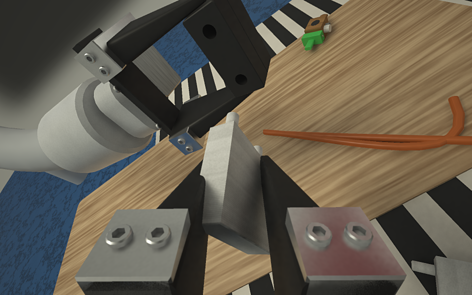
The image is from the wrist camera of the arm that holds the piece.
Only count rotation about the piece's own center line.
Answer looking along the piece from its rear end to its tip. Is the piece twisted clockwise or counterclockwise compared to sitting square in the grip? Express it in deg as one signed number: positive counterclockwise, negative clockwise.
+28
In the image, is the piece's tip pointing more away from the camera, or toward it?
away
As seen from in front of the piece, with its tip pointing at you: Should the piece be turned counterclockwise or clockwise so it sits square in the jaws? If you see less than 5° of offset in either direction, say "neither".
counterclockwise
